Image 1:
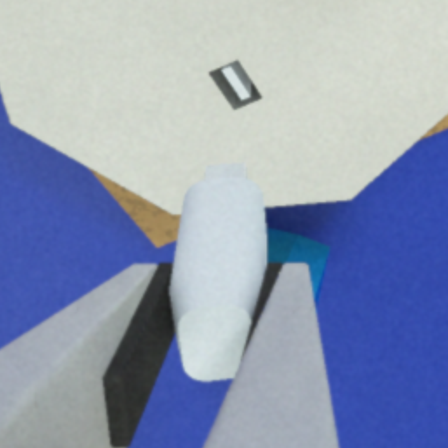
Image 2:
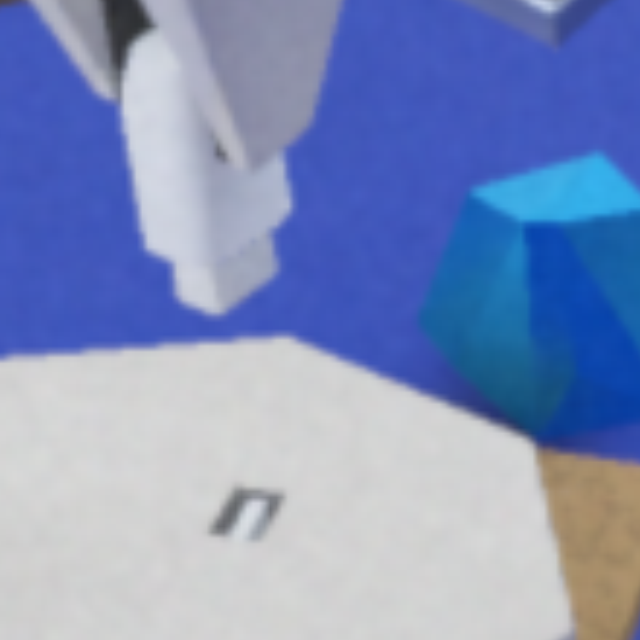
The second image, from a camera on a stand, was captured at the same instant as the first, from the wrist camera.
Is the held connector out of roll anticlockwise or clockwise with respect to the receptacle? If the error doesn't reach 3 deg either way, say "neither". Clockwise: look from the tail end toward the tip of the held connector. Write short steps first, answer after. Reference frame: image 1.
Across its tip, its midline runs from (208, 190) to (248, 187)
Matched to the receptacle, that would run from (211, 196) to (245, 180)
So it's rolled about 25° clockwise
Final answer: Clockwise
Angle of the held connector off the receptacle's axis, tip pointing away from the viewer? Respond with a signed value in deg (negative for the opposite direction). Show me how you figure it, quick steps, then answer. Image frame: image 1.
Tip at (228, 188)
30 mm back along its center line: (219, 312)
If it were straight, that would be at (212, 328)
The difference has a component of 15.0 px toward the viewer
At about 4.88 px/mm, that's 15.0 / 4.88 = 3.1 mm
Its tail end leans asin(3.1 / 30) = 6° that way, so its tip points away from the viewer
Final answer: +6
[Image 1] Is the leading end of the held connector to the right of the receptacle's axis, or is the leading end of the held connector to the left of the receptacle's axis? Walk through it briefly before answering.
Tip at (228, 188), receptacle at (235, 85)
Gap along the axis ≈ 33.2 mm
Pushed straight in, it lands at (240, 83)
Its miss has a component of 4.5 px to the right
Scale that way ≈ 4.88 px/mm
Offset = 4.5 / 4.88 = 0.9 mm
Final answer: Right
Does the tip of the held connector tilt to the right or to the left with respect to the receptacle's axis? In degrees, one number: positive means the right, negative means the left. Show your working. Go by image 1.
Tip at (228, 188)
30 mm back along its center line: (219, 312)
If it were straight, that would be at (212, 328)
The difference has a component of 5.3 px to the right
At about 7.18 px/mm, that's 5.3 / 7.18 = 0.7 mm
Its tail end leans asin(0.7 / 30) = 1° that way, so its tip points to the left
Final answer: -1
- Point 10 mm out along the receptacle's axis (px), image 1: (232, 113)
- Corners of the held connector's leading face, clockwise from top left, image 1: (205, 164), (245, 161), (250, 211), (211, 215)
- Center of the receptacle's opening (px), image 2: (247, 513)
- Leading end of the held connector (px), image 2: (228, 287)
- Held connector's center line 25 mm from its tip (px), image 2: (200, 115)
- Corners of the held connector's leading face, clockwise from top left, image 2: (178, 300), (237, 257), (277, 274), (219, 317)
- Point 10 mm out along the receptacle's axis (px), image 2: (244, 447)
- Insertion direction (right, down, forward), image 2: [0.00, 0.88, 0.48]
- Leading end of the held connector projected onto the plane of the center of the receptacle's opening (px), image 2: (238, 512)
